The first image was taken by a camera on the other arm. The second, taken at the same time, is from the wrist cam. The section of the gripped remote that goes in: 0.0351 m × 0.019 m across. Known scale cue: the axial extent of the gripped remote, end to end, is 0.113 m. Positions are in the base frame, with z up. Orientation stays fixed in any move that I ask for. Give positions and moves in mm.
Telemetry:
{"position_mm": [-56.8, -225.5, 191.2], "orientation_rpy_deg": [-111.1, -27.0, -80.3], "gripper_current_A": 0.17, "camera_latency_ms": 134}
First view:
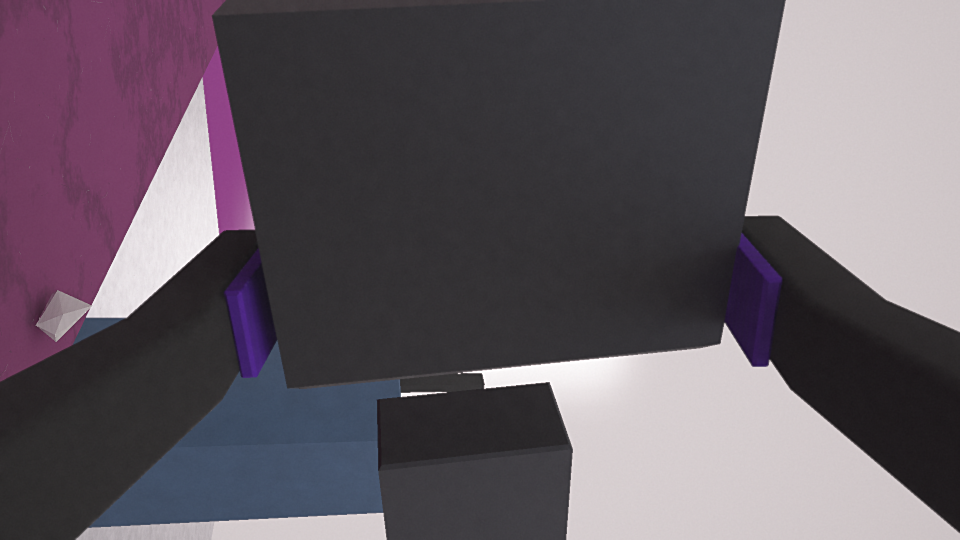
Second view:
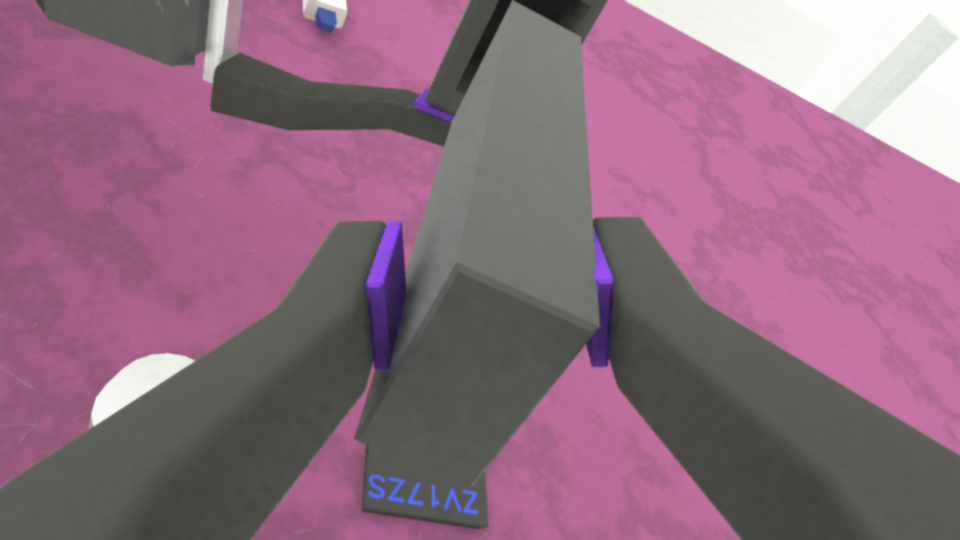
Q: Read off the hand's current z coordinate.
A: 191.2
